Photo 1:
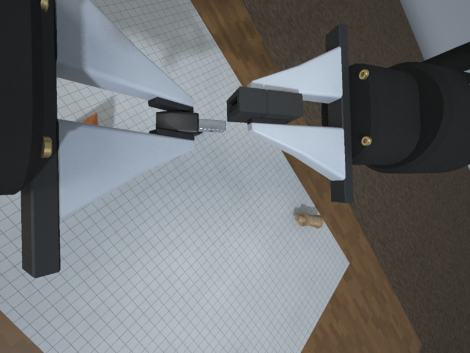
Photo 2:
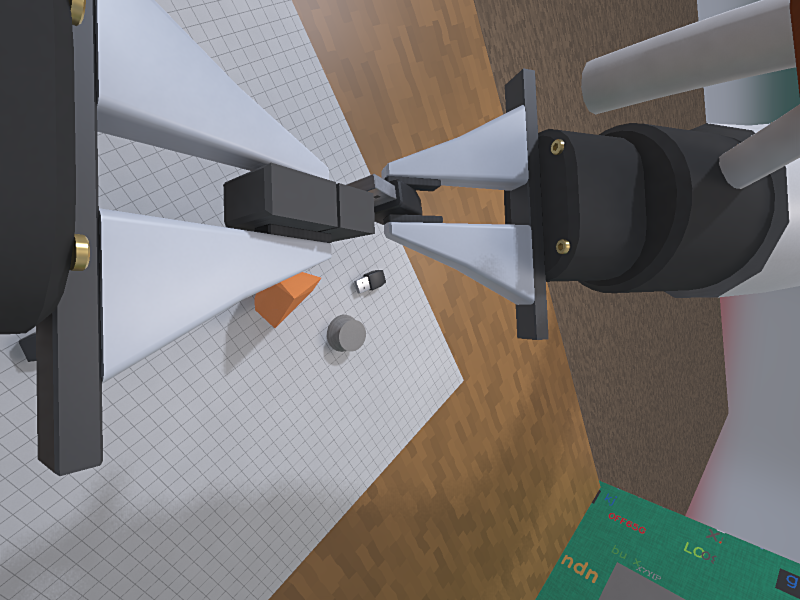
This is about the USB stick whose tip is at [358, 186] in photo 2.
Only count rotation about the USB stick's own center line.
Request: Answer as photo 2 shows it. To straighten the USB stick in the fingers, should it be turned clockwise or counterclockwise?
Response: Clockwise

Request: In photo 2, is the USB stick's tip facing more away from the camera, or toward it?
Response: Toward

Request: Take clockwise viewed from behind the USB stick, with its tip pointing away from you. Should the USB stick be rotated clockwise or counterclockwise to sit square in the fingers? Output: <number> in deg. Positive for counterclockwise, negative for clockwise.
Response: 7
